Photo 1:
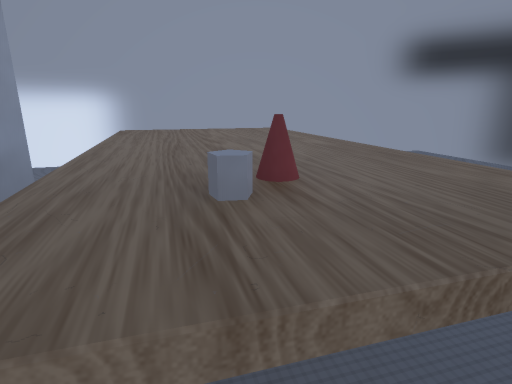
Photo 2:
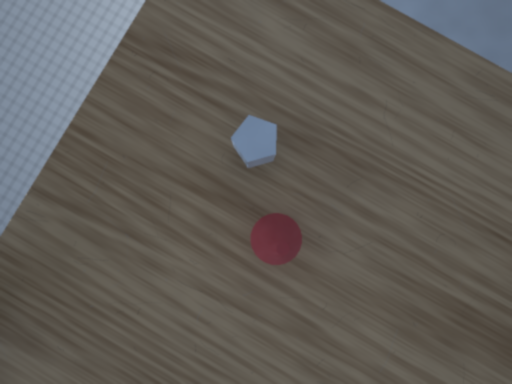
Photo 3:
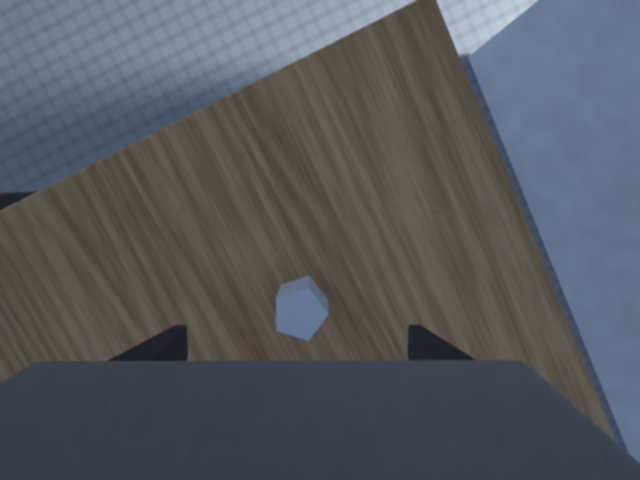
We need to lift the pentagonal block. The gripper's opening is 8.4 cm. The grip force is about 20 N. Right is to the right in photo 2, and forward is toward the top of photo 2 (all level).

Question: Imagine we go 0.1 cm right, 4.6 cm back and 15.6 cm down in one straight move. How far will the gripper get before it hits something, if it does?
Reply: All the way
